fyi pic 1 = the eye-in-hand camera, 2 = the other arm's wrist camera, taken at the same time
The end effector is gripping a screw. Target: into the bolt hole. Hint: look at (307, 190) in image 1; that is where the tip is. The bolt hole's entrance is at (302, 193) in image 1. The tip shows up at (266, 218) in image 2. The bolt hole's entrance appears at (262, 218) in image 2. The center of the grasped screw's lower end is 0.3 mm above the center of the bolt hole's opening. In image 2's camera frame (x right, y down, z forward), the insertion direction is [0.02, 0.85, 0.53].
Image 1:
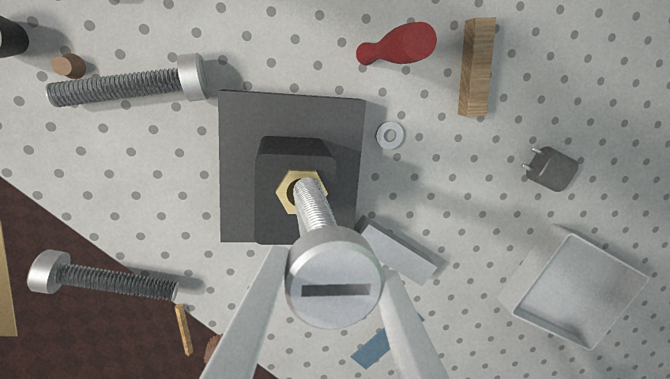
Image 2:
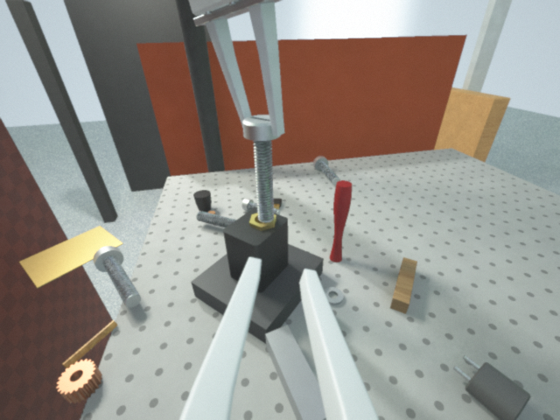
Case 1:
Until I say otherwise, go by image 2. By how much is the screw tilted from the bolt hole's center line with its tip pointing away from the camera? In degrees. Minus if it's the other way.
1
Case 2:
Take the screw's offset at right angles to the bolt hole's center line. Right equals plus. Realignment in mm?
-4 mm
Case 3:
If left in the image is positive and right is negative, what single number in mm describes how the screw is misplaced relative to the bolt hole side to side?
-4 mm
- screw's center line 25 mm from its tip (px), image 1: (310, 202)
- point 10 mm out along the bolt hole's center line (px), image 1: (302, 197)
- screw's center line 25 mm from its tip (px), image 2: (265, 201)
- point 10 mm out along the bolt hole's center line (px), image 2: (262, 212)
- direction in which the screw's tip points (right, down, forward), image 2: [0.01, 0.84, 0.54]
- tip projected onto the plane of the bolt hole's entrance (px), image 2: (266, 218)
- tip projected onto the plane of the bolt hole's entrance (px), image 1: (307, 190)
